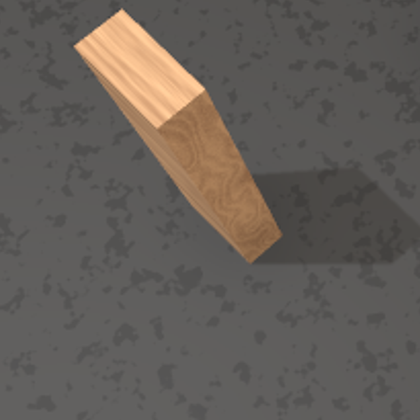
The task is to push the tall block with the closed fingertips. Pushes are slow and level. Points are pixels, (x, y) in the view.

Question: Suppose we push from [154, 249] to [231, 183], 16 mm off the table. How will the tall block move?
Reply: It slides, and turns clockwise by about 30° (seen from above).
